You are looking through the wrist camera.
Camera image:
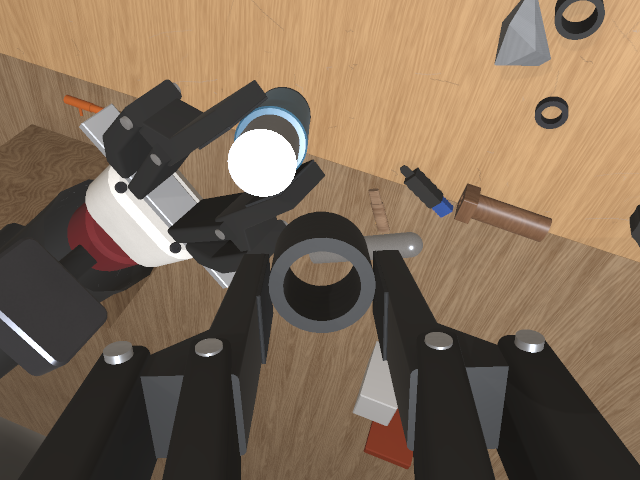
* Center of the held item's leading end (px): [321, 255]
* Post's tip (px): [262, 163]
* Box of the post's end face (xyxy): [227, 129, 296, 196]
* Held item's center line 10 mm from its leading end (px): [321, 270]
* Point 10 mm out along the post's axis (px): [257, 173]
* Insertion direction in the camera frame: [0.00, -0.37, 0.93]
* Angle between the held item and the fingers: 0°
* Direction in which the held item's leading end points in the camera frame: [-0.01, -0.37, 0.93]
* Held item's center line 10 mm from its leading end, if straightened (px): [321, 270]
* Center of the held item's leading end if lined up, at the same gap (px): [262, 163]
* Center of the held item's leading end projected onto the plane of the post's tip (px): [321, 255]
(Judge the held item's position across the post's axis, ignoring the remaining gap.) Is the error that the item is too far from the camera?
Yes
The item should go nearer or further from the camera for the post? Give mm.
Nearer, 23 mm.
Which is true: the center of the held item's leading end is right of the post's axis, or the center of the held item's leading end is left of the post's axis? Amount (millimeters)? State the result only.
19 mm right
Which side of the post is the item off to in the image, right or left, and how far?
Right, 19 mm
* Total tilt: 0°
